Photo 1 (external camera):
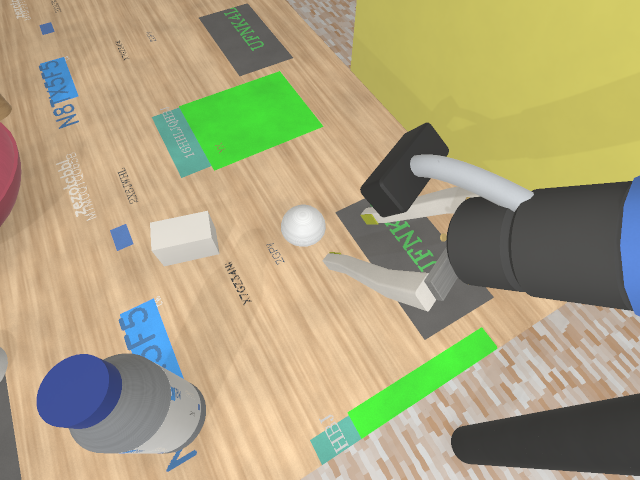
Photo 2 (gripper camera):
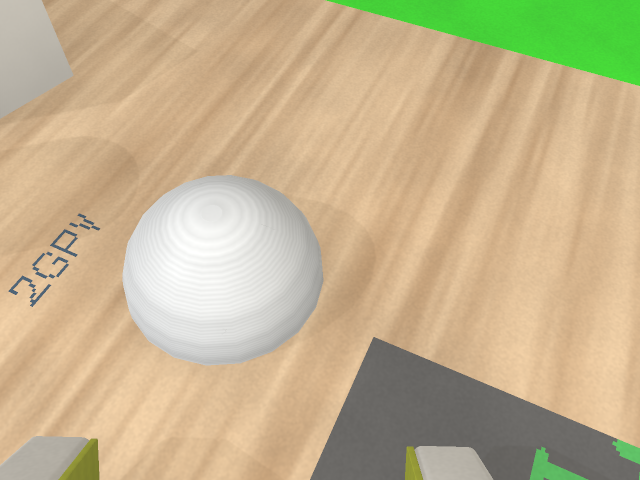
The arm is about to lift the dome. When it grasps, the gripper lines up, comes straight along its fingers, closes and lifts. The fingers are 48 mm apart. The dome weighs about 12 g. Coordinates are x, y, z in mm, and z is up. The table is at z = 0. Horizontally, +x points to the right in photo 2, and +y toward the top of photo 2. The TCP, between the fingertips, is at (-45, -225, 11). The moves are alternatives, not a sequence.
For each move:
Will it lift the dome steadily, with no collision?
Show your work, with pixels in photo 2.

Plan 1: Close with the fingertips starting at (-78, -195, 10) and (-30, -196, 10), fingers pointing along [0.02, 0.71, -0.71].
Open fingertips: (86, 308) and (340, 314)
Their height above the table: 10 mm
Way in: clear.
The fingers overlap it by 4 mm from their tips.
They meet a corner or a slope.
That's too steep for friction to hold.
Answer: No

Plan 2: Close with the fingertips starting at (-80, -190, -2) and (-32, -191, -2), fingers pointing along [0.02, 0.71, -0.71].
Open fingertips: (103, 315) and (328, 321)
Their height above the table: -2 mm
Way in: a finger hits the table at (74, 358).
Answer: No
